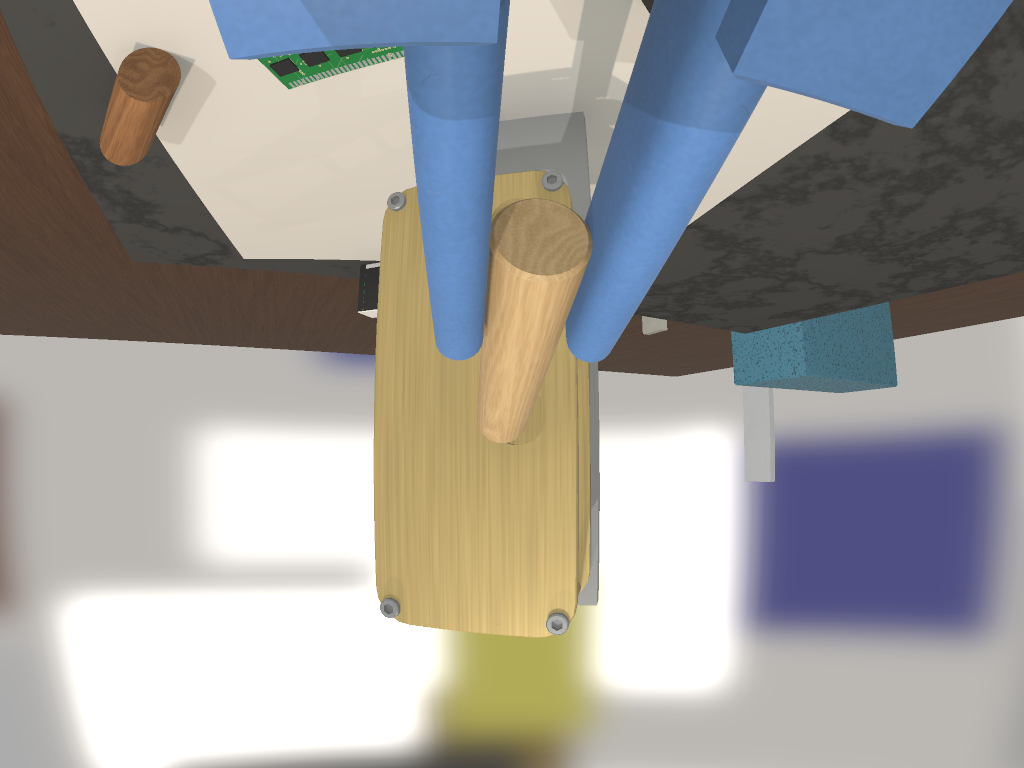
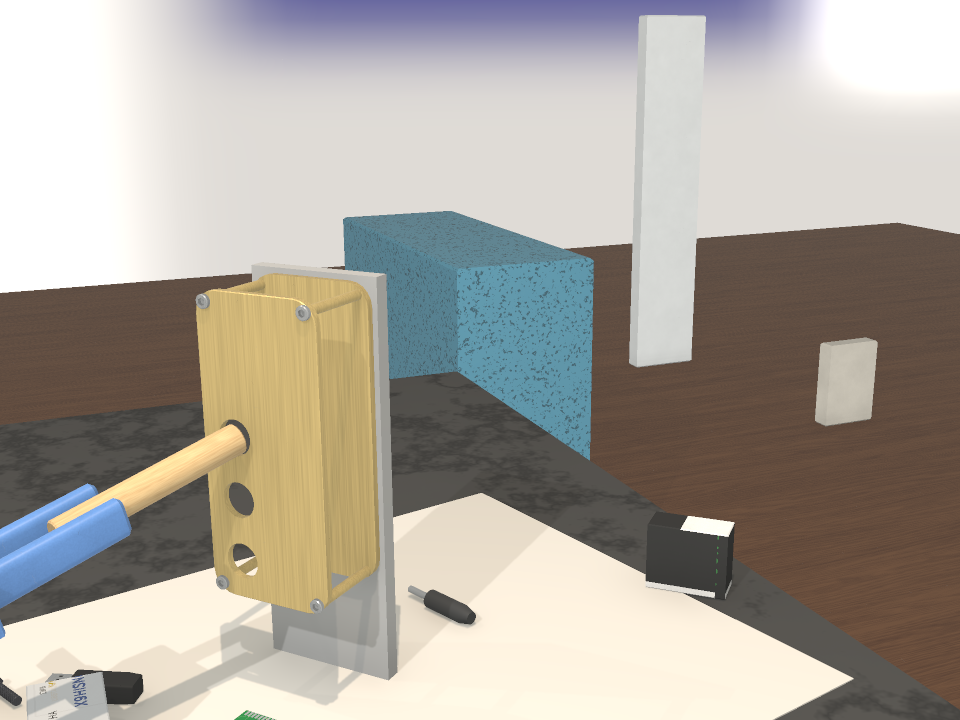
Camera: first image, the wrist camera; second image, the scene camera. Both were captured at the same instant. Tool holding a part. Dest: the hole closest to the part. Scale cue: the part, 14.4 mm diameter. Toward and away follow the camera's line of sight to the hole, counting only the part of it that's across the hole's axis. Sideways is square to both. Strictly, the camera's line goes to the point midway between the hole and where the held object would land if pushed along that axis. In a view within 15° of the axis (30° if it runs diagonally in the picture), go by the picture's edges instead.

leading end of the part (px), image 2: (237, 437)
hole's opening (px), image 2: (234, 437)
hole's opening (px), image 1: (517, 415)
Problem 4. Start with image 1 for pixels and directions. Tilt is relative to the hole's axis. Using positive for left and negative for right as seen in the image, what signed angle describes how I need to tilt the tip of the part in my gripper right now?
-18°
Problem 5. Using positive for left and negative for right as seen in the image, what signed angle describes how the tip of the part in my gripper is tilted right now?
18°
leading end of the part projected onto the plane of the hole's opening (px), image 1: (503, 420)
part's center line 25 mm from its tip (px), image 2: (191, 463)
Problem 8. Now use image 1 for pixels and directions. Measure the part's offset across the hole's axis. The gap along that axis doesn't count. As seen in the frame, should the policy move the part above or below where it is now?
Above
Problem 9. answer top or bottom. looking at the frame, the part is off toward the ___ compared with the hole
bottom
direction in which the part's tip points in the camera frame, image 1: [-0.08, 0.34, 0.94]
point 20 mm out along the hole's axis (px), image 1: (499, 411)
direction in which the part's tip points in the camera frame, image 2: [0.69, -0.40, 0.60]
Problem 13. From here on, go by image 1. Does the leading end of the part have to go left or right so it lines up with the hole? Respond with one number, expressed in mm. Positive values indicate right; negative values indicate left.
4.0
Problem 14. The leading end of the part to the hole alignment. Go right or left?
right
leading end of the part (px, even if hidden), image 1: (501, 419)
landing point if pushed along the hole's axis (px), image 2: (241, 436)
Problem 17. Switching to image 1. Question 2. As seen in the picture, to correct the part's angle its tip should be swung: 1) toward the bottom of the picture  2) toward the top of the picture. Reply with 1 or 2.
2
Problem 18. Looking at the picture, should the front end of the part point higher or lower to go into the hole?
higher
